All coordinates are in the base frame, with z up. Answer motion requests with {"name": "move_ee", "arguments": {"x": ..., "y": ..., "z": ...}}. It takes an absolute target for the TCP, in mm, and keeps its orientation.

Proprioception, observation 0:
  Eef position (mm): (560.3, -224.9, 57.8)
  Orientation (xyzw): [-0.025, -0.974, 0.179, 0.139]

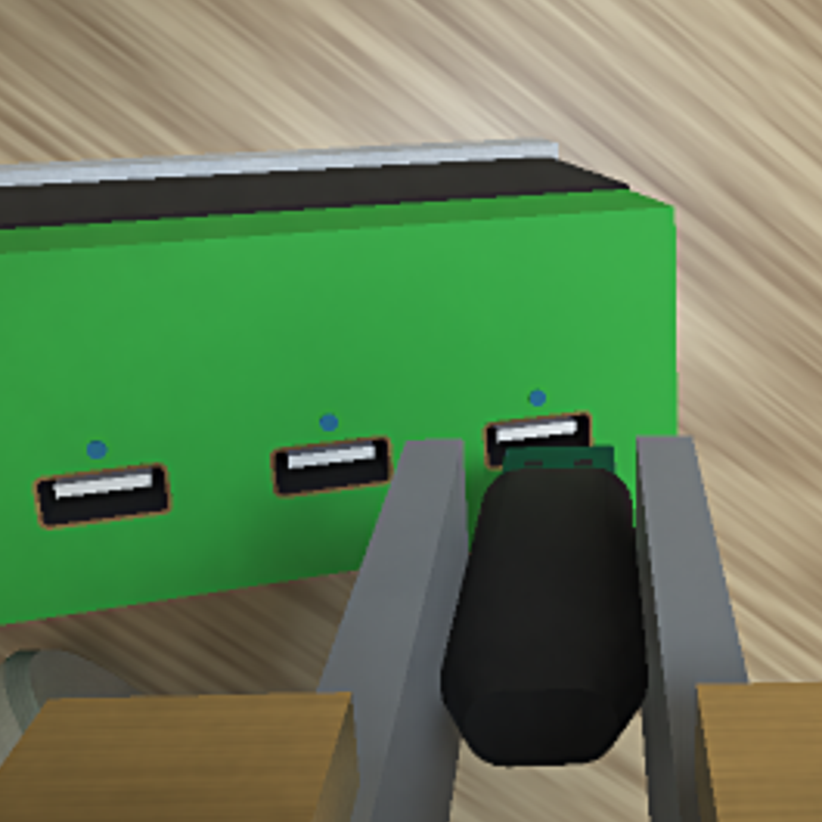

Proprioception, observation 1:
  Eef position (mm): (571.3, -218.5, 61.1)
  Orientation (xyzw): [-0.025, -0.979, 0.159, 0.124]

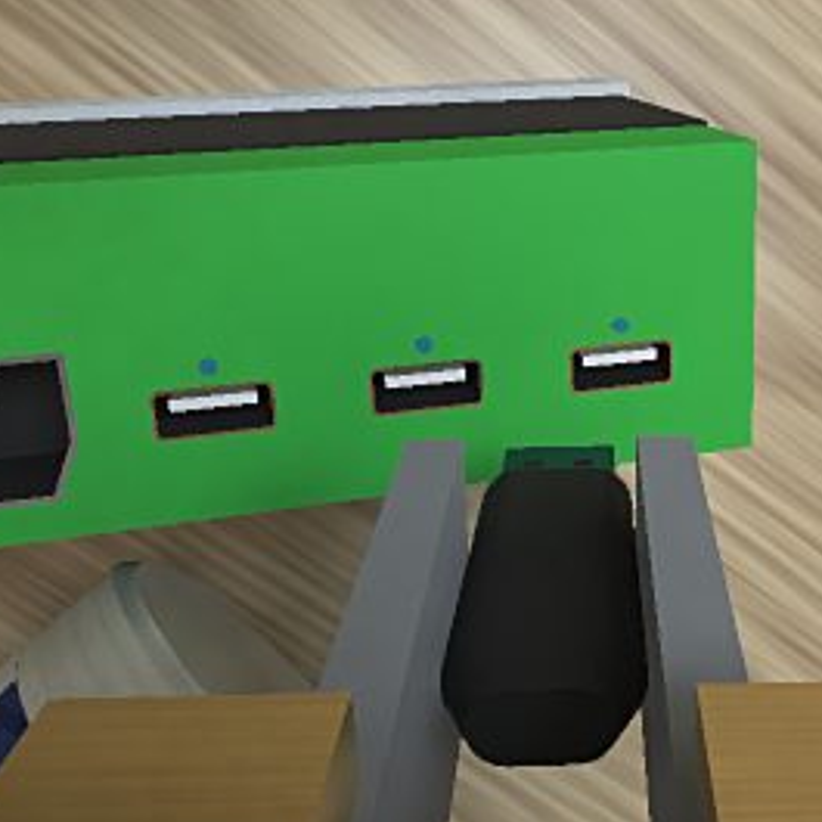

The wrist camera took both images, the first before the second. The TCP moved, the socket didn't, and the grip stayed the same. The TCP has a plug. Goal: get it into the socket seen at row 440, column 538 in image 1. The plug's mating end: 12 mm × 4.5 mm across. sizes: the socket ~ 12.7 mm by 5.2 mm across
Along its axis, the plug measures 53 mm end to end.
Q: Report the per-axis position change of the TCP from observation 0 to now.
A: (11.0, 6.4, 3.3)

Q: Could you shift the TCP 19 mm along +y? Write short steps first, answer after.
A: Now at (571.3, -218.5, 61.1)
Move by (0.0, 19.0, 0.0)
x: 571.3 + 0.0 = 571.3
y: -218.5 + 19.0 = -199.5
z: 61.1 + 0.0 = 61.1
So: {"name": "move_ee", "arguments": {"x": 571.3, "y": -199.5, "z": 61.1}}
